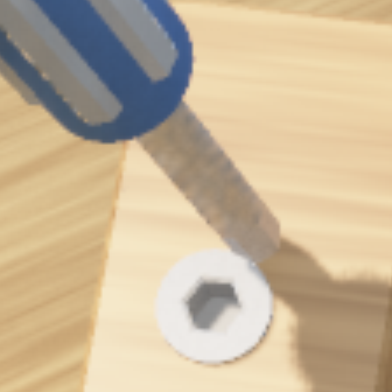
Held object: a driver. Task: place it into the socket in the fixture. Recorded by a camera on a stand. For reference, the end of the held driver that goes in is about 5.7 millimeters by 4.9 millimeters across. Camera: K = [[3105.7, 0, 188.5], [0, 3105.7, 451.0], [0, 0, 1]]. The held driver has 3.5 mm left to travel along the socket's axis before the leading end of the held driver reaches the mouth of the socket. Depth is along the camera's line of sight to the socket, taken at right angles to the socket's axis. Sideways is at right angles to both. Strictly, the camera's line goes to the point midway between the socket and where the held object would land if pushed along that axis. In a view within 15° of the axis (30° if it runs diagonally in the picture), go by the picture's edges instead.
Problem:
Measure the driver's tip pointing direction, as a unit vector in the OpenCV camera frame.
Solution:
[0.25, 0.22, 0.94]
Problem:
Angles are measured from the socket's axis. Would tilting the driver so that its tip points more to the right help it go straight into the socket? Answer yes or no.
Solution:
no
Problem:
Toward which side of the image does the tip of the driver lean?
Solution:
Right
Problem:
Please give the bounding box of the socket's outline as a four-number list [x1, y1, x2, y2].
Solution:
[186, 279, 240, 331]
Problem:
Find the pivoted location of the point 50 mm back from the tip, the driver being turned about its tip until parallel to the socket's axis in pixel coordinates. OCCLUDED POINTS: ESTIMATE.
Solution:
(185, 79)
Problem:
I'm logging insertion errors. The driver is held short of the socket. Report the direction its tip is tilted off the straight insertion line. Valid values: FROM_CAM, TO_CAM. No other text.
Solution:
TO_CAM
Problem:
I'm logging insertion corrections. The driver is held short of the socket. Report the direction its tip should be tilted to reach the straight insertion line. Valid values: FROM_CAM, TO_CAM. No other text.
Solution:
FROM_CAM
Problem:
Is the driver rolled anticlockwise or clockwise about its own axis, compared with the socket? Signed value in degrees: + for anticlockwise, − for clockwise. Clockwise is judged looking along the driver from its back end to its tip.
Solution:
-21
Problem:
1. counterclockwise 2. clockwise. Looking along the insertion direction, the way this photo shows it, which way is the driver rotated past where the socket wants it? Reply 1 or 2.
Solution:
2
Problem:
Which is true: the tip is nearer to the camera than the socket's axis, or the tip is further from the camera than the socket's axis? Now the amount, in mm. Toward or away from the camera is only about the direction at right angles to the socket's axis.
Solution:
further, 3.2 mm
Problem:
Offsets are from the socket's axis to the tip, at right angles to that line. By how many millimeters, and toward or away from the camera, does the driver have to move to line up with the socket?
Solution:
3.2 mm toward the camera.
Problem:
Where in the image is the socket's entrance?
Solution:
(213, 305)
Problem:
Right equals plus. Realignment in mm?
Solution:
-7.1 mm
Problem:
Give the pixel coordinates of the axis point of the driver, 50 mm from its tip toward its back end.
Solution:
(124, 76)
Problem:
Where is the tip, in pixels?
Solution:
(257, 239)
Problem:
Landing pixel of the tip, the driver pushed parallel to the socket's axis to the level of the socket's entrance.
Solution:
(261, 248)
